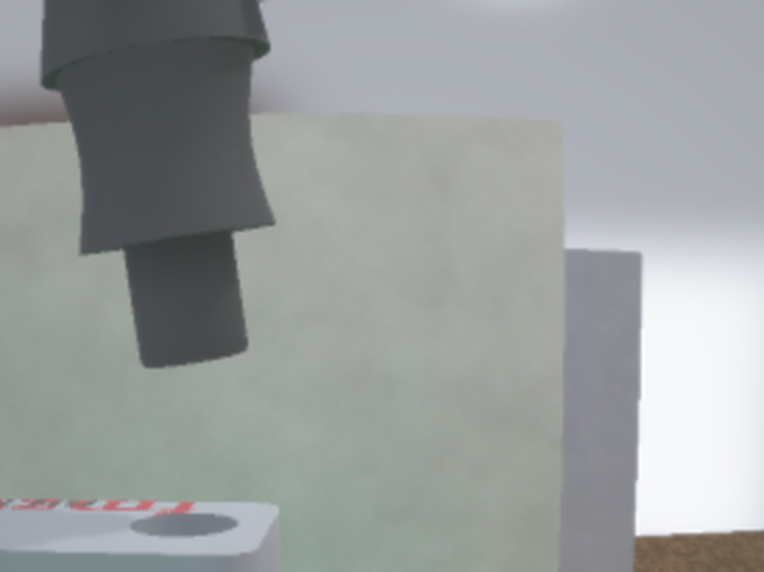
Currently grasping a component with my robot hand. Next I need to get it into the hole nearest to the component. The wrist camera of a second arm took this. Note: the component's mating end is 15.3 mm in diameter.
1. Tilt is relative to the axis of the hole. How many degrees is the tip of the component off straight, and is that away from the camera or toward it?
3°, away from the camera

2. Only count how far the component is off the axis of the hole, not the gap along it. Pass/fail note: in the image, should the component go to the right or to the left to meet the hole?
To the left

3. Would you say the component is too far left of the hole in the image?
No

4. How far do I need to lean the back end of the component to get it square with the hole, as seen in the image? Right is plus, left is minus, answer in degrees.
8°

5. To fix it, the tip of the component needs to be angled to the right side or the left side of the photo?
It needs to be angled to the left side.

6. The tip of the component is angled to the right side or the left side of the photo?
It is angled to the right side.
